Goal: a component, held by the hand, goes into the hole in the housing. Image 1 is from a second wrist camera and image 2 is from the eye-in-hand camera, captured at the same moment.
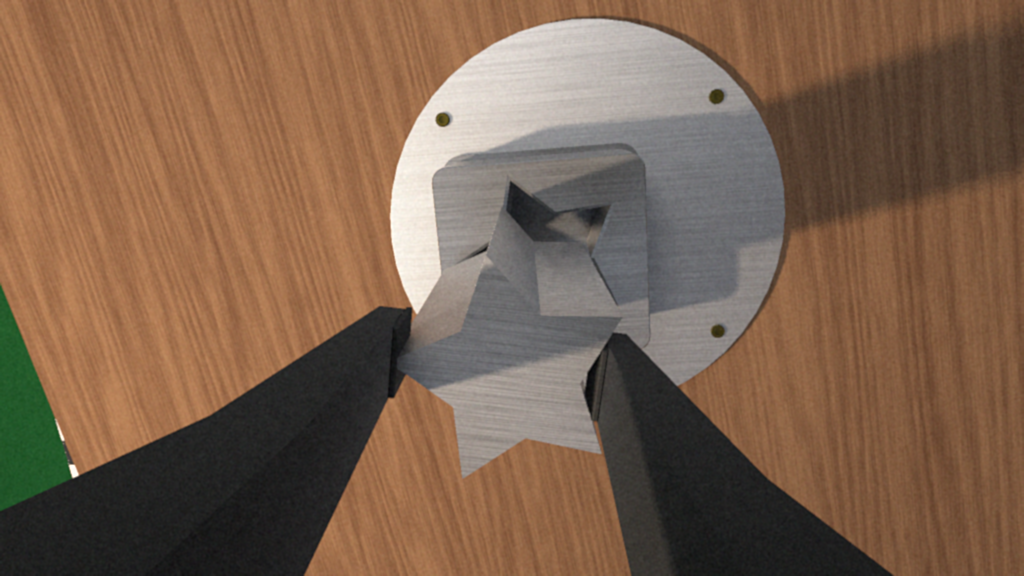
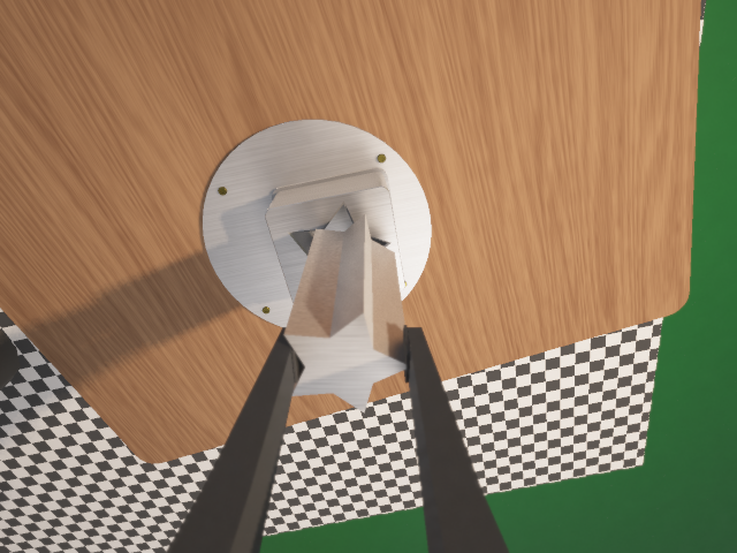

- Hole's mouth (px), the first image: [542, 261]
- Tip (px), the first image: [516, 277]
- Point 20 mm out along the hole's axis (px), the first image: [541, 275]
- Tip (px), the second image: [352, 252]
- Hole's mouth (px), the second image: [338, 253]
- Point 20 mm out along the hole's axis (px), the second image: [337, 269]
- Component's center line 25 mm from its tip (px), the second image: [350, 275]
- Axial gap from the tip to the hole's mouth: 9.1 mm
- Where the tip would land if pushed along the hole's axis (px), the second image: [351, 245]
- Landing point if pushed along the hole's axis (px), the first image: [518, 271]
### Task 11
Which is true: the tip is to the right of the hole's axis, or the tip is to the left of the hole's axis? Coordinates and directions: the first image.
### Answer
Left
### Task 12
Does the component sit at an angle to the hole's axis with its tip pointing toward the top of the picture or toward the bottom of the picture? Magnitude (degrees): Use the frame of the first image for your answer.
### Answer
1° down
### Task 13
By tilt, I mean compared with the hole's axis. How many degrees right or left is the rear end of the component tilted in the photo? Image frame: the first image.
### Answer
3° right.
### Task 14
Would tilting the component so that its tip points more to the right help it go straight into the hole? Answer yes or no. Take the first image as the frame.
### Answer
yes
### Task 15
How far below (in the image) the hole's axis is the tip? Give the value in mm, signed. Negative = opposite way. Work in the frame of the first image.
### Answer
3.4
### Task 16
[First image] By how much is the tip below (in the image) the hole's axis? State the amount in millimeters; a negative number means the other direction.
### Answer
3.4
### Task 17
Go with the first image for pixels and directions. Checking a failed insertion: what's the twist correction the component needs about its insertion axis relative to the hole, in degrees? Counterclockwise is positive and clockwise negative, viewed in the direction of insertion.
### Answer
11°
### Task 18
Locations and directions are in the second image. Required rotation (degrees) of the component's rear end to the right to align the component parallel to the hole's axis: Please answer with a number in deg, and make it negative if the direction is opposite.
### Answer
3
